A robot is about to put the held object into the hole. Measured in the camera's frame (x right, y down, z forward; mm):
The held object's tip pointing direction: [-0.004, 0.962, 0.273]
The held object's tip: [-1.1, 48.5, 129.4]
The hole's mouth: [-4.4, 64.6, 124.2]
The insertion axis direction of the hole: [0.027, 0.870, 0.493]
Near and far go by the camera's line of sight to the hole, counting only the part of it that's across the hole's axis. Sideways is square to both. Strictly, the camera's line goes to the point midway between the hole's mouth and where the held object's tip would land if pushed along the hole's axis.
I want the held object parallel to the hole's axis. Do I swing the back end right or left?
Left
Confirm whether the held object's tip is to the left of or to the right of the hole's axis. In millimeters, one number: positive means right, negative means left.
4.5
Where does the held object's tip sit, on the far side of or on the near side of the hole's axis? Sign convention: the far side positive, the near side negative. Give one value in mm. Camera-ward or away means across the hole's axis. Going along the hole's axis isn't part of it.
12.2
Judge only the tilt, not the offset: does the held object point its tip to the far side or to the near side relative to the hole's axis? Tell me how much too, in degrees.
14 degrees to the near side
